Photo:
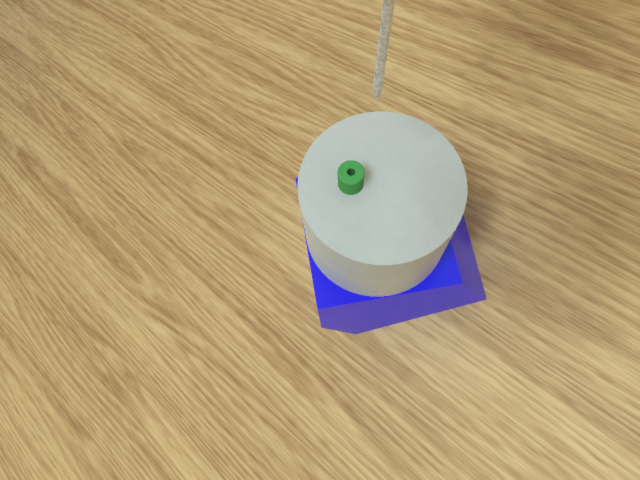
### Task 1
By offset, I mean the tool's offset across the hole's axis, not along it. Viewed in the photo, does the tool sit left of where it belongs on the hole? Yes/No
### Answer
No
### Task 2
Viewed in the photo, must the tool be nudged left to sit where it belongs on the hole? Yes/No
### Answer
Yes
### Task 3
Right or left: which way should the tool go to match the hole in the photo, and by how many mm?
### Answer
Left, 6 mm
